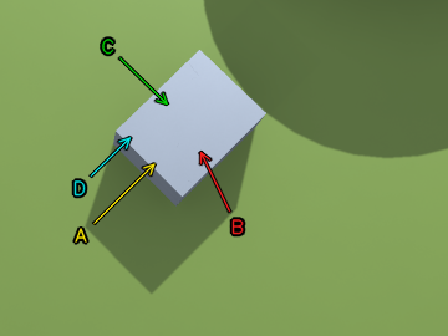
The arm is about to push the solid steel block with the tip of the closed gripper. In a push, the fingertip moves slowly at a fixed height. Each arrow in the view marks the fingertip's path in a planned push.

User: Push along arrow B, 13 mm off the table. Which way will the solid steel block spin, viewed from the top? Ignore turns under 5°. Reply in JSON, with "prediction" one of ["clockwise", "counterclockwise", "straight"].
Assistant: {"prediction": "straight"}

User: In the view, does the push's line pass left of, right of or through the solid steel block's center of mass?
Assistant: Through it

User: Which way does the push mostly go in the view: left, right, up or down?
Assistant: up

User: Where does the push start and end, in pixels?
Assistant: From [229, 211] to [201, 152]
